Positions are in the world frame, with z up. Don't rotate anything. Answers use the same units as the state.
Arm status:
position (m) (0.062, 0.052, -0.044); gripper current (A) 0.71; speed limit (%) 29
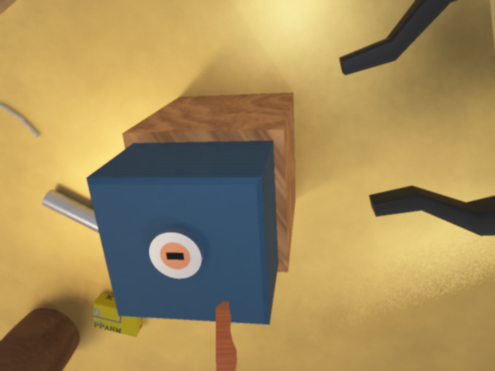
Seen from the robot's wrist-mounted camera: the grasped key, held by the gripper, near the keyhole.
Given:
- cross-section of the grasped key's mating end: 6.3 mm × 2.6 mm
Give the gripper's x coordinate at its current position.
0.062
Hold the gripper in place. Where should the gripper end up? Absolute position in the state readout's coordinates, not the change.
(0.062, 0.052, -0.044)
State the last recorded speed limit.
29%
